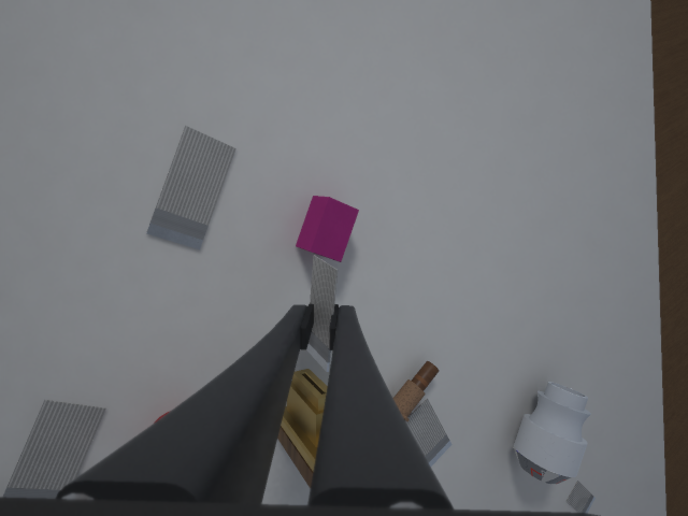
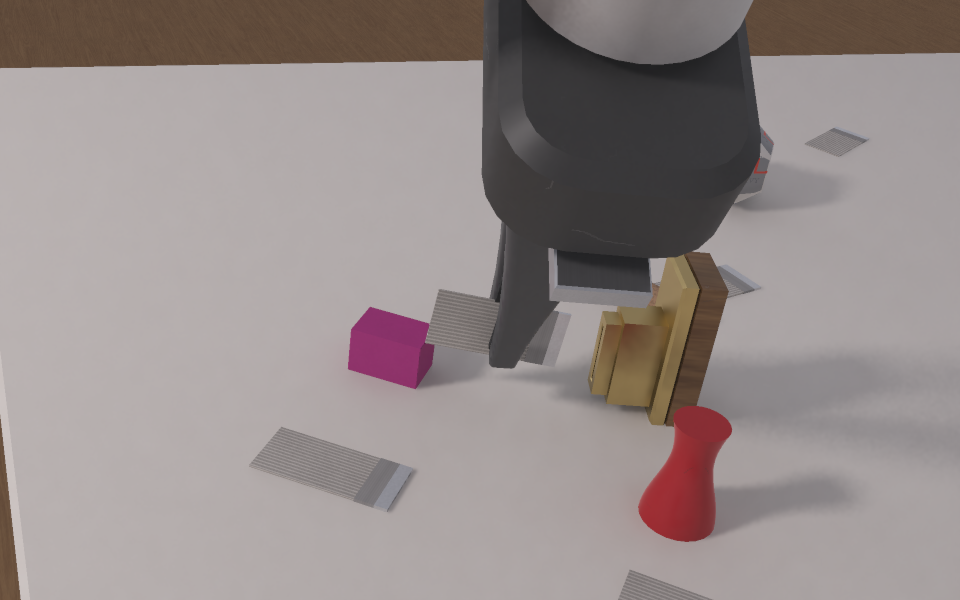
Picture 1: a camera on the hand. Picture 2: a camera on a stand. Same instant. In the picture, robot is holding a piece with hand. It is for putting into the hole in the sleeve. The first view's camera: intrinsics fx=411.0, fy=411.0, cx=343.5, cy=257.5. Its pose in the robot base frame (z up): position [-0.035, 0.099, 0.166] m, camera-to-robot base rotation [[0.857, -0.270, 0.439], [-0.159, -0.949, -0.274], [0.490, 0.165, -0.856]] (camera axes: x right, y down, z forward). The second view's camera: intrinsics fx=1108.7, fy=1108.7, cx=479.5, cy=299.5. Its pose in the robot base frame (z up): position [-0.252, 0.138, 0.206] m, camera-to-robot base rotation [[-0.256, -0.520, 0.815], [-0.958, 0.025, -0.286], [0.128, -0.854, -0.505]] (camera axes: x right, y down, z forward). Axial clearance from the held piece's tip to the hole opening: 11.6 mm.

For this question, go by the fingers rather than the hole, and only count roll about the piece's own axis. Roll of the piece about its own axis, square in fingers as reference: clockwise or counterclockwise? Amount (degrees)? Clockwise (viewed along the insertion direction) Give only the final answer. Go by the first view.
Counterclockwise, 31 degrees
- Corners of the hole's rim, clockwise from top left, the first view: (301,373), (305,372), (325,392), (322,393)
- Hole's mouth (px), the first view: (313,382)
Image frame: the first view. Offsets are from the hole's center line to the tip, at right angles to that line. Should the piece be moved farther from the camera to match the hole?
Yes
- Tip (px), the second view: (562,340)
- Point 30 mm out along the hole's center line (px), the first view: (313,314)
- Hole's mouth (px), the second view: (596,352)
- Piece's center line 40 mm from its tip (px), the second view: (437,317)
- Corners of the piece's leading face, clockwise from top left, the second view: (571,313), (571,315), (554,367), (553,365)
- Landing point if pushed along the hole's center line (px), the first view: (316,386)
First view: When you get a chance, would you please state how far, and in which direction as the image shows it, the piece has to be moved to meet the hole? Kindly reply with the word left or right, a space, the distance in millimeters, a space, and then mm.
left 2 mm
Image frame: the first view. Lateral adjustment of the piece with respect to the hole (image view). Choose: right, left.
Left
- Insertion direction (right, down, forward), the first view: [-0.01, 0.98, 0.18]
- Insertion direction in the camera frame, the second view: [0.99, 0.08, 0.12]
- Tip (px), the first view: (316,359)
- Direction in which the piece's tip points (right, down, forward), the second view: [0.97, 0.19, 0.15]
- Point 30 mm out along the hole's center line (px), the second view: (503,345)
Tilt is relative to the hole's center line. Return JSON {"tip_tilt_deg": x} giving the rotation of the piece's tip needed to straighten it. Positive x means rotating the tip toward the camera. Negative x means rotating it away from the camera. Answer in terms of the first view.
{"tip_tilt_deg": 5}
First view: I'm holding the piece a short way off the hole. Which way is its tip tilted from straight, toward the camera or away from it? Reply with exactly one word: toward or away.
away
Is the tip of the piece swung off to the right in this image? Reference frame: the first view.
No.
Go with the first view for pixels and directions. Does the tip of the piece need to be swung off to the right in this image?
Yes.
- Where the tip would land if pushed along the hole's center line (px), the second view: (598,343)
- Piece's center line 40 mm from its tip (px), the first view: (324,266)
